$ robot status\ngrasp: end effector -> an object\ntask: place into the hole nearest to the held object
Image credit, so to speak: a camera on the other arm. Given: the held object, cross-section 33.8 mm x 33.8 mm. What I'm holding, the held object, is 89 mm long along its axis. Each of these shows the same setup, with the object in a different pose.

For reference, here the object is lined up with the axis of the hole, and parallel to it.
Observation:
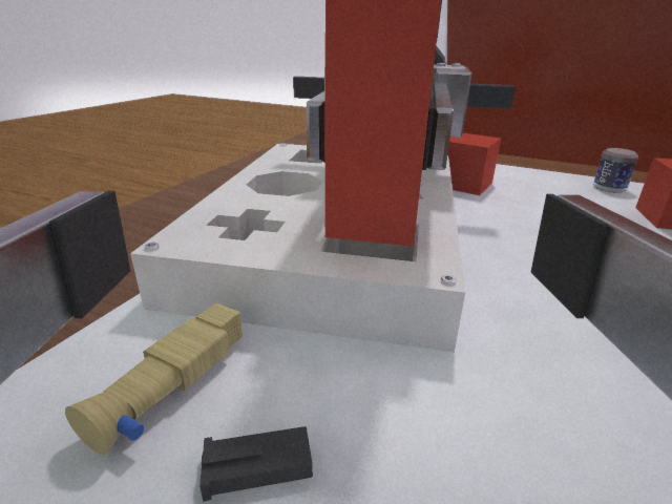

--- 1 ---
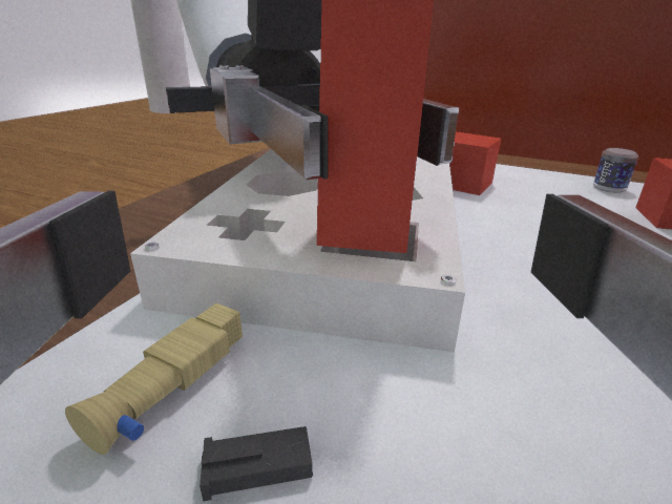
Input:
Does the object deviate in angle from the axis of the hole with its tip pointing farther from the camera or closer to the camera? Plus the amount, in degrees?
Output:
closer, 6°
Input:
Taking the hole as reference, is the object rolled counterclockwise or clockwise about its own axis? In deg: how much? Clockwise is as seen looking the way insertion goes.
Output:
counterclockwise, 3°
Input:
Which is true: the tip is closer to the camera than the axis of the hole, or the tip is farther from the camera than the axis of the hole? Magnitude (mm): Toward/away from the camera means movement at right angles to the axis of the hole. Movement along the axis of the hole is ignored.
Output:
closer, 3 mm
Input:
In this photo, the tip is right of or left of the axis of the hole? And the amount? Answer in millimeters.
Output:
left, 4 mm
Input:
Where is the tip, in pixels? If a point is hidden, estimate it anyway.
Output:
(364, 234)

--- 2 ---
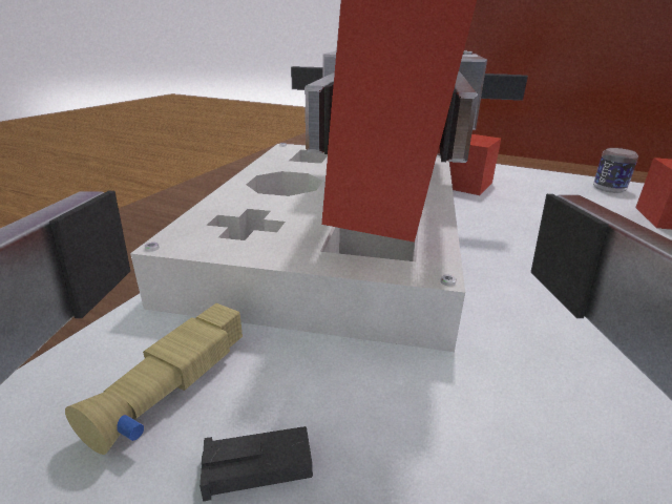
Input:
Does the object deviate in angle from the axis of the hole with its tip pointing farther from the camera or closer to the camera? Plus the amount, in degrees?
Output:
farther, 10°
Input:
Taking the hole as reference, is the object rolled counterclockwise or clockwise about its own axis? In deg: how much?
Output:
counterclockwise, 1°
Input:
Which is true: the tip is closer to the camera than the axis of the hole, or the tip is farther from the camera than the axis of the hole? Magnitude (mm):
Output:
closer, 7 mm
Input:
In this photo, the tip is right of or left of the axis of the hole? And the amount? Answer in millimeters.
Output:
0 mm
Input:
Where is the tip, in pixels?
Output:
(373, 208)

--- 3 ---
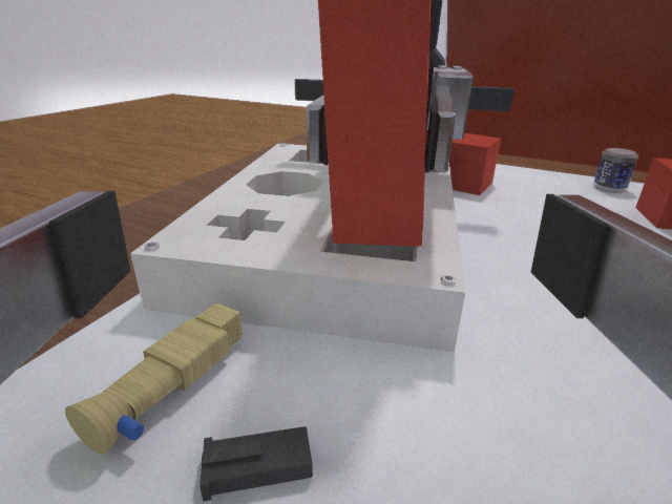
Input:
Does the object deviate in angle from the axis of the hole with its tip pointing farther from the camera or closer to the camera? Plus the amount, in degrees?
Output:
closer, 2°
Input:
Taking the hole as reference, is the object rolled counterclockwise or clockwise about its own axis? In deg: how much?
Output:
0°
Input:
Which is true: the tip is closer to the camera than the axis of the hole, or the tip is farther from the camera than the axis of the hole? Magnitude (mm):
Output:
farther, 1 mm
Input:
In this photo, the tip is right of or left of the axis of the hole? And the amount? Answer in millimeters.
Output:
right, 3 mm
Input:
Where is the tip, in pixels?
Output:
(381, 228)

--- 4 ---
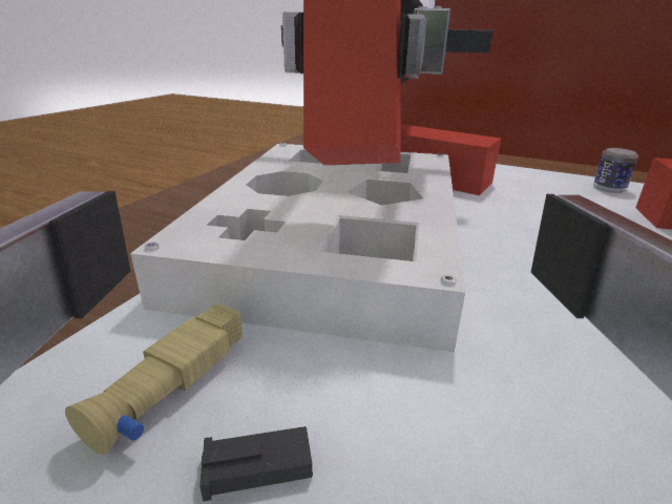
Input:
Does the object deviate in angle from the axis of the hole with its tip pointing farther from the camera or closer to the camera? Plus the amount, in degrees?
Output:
closer, 27°
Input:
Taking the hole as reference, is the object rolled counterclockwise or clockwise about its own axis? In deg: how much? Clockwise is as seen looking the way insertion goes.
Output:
0°
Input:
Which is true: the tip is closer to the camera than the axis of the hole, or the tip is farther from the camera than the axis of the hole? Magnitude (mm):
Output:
farther, 7 mm
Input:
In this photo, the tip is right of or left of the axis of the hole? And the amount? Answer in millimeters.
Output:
left, 9 mm
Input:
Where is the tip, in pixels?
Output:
(355, 156)

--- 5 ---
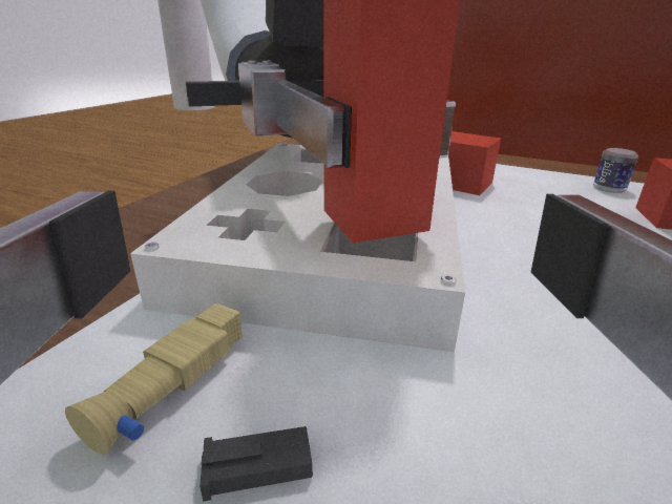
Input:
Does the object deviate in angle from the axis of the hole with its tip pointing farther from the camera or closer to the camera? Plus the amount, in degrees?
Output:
0°
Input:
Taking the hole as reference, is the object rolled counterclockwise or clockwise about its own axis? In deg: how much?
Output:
counterclockwise, 32°
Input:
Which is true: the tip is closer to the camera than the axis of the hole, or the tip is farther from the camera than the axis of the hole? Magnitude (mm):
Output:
farther, 5 mm
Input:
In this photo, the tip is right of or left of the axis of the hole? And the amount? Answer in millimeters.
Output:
0 mm
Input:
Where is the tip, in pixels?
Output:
(374, 220)

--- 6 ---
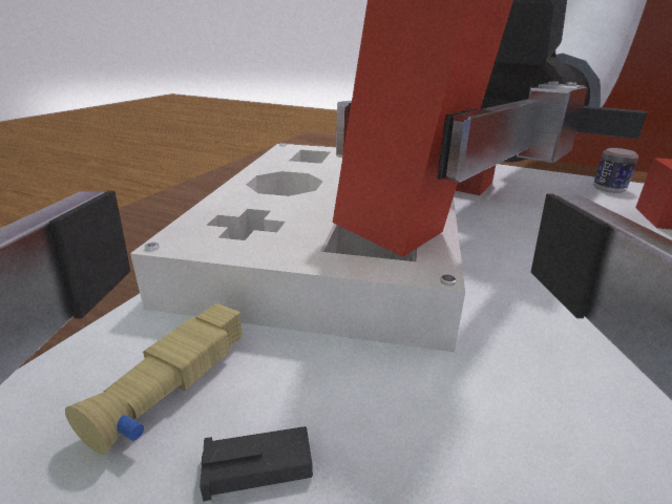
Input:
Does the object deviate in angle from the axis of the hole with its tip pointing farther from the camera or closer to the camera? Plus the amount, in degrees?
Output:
farther, 1°
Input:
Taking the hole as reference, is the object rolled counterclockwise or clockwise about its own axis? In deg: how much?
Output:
clockwise, 27°
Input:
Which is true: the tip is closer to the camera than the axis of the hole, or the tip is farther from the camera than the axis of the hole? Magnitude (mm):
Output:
farther, 1 mm
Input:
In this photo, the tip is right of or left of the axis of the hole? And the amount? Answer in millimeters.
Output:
right, 6 mm
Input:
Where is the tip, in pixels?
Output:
(388, 227)

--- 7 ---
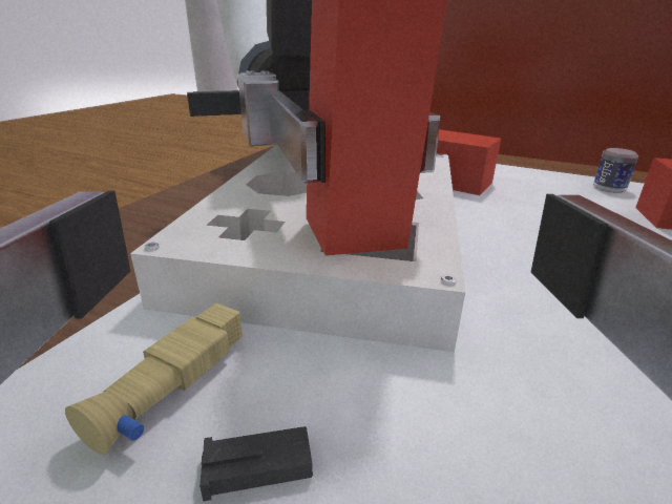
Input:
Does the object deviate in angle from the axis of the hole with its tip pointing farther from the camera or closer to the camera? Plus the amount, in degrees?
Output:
farther, 1°
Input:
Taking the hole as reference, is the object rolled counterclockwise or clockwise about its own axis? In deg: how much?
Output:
counterclockwise, 27°
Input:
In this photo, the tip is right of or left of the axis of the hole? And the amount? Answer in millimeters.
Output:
left, 8 mm
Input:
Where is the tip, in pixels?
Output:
(354, 232)
